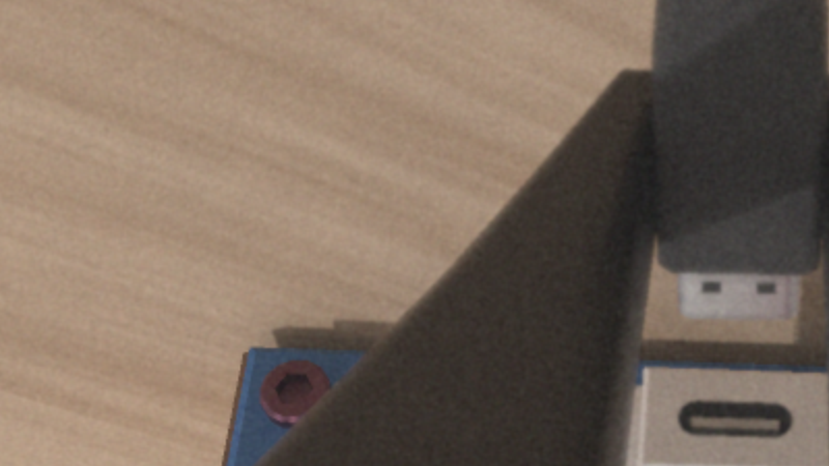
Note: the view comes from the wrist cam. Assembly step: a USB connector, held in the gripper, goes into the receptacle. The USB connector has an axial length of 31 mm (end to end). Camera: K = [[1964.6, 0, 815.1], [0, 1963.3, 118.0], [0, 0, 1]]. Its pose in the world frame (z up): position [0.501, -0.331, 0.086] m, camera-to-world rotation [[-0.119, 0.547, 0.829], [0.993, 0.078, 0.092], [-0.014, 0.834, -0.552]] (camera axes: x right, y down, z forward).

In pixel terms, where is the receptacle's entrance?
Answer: (735, 418)

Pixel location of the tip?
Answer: (739, 308)

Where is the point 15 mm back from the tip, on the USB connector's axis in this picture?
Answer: (740, 143)

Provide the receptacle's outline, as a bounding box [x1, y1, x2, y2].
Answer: [678, 400, 791, 437]

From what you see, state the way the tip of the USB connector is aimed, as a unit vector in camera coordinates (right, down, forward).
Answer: [-0.03, 0.76, 0.64]

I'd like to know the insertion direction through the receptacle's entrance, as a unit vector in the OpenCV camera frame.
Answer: [-0.05, 0.55, 0.83]

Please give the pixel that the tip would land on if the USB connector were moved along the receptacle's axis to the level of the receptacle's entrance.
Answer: (735, 418)

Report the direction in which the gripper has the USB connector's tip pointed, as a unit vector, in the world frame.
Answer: [0.96, 0.09, 0.28]

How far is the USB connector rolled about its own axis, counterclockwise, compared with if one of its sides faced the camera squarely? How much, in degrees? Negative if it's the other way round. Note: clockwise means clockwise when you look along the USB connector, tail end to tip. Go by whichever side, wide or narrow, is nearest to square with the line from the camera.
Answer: -1

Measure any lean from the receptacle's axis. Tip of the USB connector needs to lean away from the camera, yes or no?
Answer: Yes

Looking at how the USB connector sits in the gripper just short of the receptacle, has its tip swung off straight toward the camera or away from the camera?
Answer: Its tip has swung 16° toward the camera.

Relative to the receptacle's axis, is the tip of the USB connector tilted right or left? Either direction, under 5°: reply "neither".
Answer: neither

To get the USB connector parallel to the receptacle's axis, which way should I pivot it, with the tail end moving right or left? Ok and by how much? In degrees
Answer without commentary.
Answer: 1° right

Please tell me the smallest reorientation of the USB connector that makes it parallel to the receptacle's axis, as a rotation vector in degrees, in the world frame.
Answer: [-1, 16, -1]

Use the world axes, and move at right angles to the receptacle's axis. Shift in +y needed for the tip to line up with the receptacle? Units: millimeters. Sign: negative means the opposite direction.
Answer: 0.0
